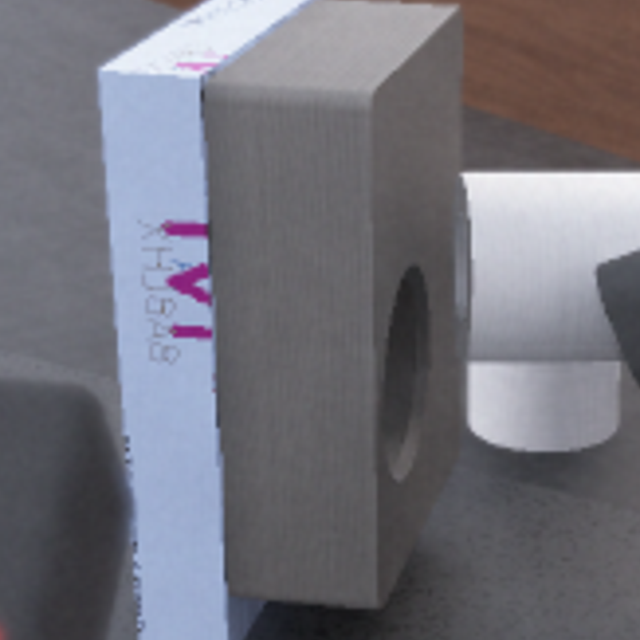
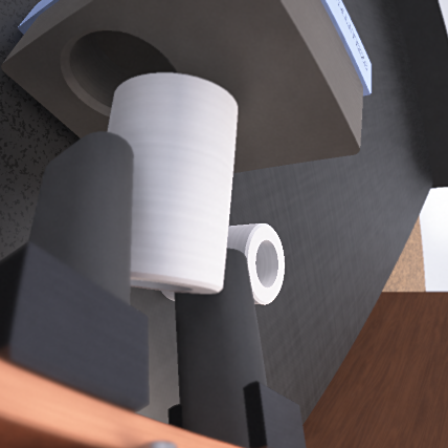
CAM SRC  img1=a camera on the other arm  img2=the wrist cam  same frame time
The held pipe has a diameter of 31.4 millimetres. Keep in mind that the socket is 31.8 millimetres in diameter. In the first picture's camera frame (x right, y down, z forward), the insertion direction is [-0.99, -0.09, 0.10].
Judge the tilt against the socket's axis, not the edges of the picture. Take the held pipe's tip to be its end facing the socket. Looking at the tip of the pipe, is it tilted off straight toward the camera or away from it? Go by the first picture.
Toward
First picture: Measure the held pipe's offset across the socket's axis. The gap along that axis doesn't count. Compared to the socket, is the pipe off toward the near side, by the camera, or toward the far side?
Toward the far side, 3.5 mm.
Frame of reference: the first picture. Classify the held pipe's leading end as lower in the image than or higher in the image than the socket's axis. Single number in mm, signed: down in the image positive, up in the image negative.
-17.8
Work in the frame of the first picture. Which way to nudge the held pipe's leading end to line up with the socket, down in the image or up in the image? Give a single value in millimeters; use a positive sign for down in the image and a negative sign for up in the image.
+17.8
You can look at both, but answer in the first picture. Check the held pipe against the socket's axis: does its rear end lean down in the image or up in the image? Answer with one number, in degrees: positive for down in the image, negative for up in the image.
-5
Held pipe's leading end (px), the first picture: [460, 268]
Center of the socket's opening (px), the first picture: [407, 373]
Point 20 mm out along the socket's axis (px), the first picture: [527, 382]
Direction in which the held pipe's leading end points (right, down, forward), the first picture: [-0.98, 0.03, -0.19]
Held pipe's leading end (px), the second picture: [175, 105]
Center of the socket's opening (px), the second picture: [119, 80]
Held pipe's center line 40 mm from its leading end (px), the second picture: [155, 263]
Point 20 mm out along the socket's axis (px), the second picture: [91, 134]
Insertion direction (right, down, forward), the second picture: [0.29, -0.88, 0.38]
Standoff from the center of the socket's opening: 7.0 mm
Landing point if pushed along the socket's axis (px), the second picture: [183, 87]
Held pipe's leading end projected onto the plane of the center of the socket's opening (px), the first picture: [419, 265]
